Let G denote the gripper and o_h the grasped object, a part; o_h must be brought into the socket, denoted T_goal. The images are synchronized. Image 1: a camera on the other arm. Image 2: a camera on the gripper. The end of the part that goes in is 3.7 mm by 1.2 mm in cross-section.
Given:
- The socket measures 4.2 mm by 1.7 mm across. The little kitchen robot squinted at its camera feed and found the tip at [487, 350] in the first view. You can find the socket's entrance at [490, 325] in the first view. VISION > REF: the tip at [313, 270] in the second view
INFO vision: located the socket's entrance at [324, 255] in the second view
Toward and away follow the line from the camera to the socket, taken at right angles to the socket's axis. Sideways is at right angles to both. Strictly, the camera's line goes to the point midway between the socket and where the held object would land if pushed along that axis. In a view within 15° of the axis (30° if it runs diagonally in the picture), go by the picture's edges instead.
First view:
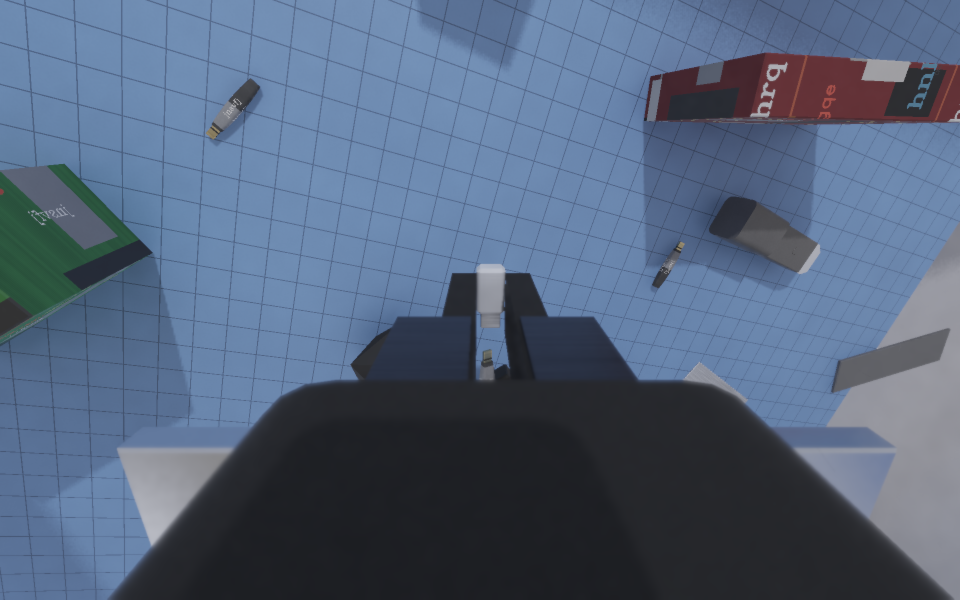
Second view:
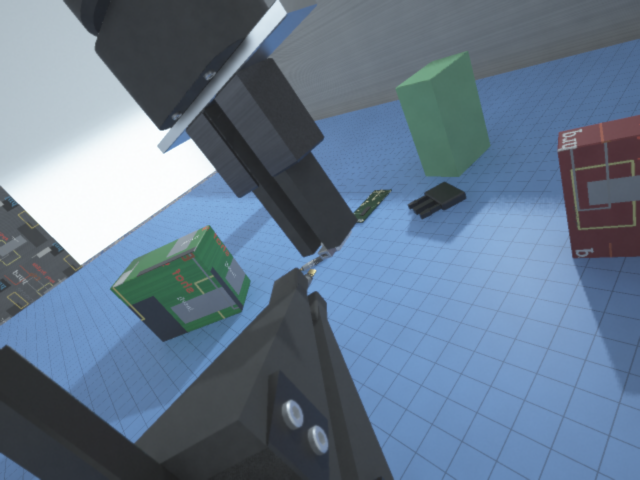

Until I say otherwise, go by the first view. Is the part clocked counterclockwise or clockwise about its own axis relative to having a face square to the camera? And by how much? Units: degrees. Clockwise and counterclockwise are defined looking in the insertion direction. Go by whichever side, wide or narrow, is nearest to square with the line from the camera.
Can't tell exactly from this view: somewhere between 53 deg clockwise and 2 deg clockwise. A closer look or another angle would help.
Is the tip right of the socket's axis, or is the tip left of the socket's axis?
Left
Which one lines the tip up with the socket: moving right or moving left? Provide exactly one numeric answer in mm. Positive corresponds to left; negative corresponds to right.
-1.1
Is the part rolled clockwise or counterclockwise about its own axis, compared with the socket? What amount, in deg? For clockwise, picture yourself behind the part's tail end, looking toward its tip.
Can't tell exactly from this view: somewhere between 44 deg clockwise and 8 deg clockwise. I'd look again from closer, or from another side.
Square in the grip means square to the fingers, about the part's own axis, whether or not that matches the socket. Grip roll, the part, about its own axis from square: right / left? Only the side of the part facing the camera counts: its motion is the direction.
Right
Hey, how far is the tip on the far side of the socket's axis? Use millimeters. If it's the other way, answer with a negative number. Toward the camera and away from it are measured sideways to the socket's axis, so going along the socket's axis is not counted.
0.2
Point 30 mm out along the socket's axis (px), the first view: [489, 391]
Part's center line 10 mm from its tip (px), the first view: [487, 372]
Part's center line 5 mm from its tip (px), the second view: [308, 276]
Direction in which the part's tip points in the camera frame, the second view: [0.45, -0.62, 0.64]
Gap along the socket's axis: 11.1 mm
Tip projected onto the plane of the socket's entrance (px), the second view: [323, 256]
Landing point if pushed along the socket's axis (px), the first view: [487, 325]
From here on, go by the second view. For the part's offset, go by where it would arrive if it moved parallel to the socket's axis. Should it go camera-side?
Yes.
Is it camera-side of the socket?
No.
